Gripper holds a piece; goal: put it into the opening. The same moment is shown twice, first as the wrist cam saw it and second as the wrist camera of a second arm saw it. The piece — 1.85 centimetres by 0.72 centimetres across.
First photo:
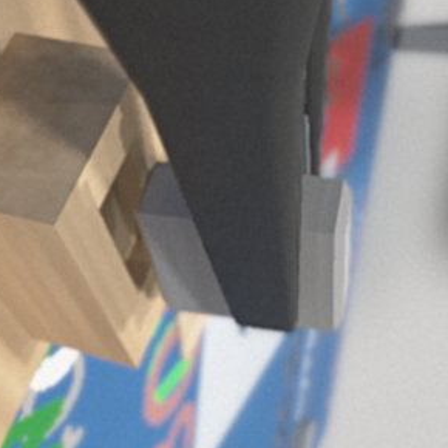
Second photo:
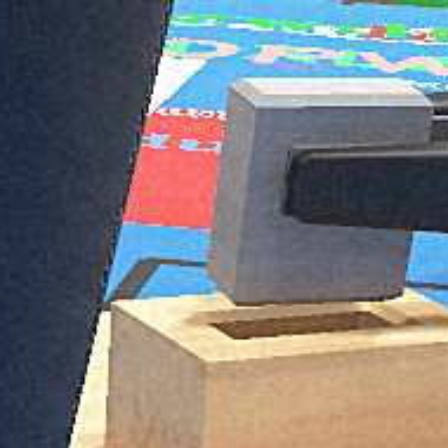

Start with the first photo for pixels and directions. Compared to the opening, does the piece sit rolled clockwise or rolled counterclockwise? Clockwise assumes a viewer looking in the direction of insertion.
clockwise
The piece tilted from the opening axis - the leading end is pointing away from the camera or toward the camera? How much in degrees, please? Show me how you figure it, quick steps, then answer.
If it were straight, the piece would be seen about 69° from end-on
It's seen about 72° from end-on
Its back end leans 72 - 69 = 3° away from the camera, so its leading end points toward the camera
Final answer: toward, 3°
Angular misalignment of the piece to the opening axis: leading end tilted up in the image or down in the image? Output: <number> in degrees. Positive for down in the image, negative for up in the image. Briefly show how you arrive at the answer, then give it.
Leading end at (155, 239)
20 mm back along its center line: (331, 259)
If it were straight, that would be at (326, 280)
The difference has a component of 20.8 px up in the image
At about 9.34 px/mm, that's 20.8 / 9.34 = 2.2 mm
Its back end leans asin(2.2 / 20) = 6° that way, so its leading end points down in the image
Final answer: 6
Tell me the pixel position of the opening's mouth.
(140, 227)
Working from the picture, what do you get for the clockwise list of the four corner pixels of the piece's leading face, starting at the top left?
(147, 172), (173, 263), (161, 298), (133, 210)
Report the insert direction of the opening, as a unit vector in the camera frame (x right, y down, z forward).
[-0.94, -0.22, 0.26]
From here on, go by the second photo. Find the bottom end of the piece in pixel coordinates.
(302, 293)
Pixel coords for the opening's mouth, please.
(306, 318)
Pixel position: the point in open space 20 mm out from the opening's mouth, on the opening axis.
(321, 120)
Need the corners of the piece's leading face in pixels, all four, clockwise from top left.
(216, 286), (366, 281), (389, 301), (236, 307)
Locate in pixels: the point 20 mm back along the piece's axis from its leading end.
(330, 102)
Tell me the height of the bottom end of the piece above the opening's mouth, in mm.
2.3 mm
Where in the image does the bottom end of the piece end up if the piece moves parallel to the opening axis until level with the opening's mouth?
(301, 315)
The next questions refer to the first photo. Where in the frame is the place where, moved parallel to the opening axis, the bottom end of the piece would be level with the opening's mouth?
(137, 235)
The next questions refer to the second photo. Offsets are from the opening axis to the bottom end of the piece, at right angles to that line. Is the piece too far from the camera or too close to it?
Too far from the camera, by 0.9 mm.
